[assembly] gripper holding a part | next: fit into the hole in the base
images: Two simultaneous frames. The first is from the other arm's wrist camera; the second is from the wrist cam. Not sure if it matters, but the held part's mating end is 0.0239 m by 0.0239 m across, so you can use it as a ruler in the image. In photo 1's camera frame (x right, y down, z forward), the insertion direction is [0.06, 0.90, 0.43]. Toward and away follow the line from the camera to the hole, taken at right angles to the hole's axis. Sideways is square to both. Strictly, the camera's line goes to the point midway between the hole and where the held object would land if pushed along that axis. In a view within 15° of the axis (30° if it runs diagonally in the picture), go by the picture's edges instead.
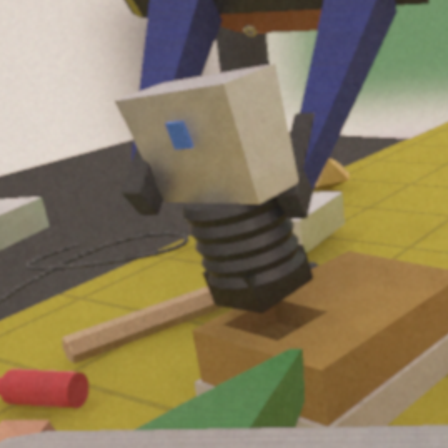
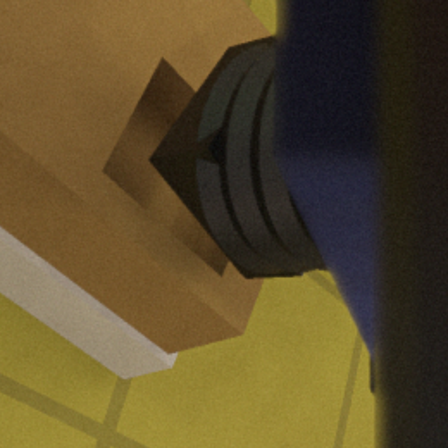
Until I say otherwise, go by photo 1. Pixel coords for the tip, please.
(264, 293)
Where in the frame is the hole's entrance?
(275, 318)
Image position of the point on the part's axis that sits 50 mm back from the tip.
(211, 144)
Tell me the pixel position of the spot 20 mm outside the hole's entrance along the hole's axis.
(267, 261)
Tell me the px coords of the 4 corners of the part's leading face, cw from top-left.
(217, 306), (267, 275), (312, 280), (262, 313)
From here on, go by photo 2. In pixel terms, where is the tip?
(231, 166)
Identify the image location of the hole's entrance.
(192, 168)
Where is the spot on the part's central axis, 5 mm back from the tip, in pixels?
(255, 162)
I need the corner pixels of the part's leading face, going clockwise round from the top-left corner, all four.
(223, 54), (300, 171), (240, 273), (148, 159)
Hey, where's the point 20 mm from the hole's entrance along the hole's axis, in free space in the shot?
(283, 126)
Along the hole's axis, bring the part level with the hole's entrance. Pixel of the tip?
(193, 183)
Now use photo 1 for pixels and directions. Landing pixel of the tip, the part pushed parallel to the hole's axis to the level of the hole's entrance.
(268, 318)
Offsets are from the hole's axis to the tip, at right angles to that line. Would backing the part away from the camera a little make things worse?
Yes
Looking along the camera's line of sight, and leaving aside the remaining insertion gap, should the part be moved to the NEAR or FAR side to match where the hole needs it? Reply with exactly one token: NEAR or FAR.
NEAR
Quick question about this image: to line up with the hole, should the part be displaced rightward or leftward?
It should be displaced rightward.
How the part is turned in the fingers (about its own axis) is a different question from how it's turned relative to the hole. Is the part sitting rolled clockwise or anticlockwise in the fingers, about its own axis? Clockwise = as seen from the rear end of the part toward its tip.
clockwise
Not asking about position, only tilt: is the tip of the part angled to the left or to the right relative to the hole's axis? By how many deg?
right, 11°
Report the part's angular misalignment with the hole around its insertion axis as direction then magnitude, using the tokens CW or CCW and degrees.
CW 4
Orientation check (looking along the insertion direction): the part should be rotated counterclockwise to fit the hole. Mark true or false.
True
